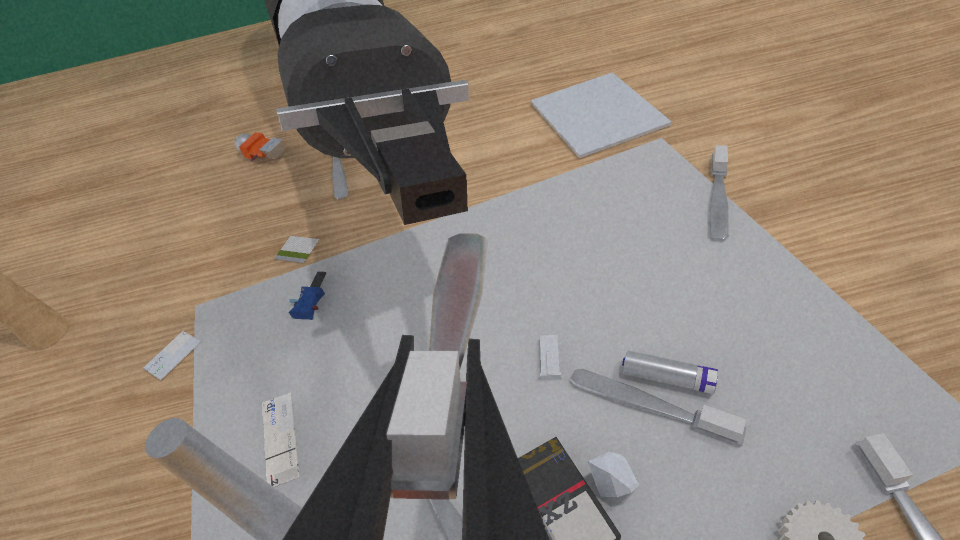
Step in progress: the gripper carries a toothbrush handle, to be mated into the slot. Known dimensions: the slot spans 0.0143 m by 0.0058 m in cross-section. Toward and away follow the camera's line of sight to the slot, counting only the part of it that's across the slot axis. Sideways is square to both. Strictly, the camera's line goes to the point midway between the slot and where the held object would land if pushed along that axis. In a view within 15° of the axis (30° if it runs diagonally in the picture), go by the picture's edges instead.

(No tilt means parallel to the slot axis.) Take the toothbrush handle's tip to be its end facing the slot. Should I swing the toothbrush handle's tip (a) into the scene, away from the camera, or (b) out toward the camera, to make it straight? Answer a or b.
b
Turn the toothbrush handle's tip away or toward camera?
toward
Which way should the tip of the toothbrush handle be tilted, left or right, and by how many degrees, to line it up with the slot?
Left, 17 degrees
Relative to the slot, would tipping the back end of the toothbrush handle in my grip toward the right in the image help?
Yes
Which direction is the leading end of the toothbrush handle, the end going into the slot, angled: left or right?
right
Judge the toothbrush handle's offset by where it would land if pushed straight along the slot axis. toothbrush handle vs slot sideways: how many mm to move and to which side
3 mm, left
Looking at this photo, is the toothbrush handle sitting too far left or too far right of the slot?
It's sitting too far right.
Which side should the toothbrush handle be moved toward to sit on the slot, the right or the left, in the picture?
left
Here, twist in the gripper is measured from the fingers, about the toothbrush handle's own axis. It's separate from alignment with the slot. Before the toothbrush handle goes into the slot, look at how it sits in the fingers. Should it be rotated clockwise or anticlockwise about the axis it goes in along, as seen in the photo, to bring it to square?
It should be rotated clockwise.
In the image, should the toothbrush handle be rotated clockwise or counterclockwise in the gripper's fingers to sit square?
clockwise
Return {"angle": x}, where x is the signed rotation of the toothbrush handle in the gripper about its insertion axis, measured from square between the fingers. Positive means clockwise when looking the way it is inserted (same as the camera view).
{"angle": -7}
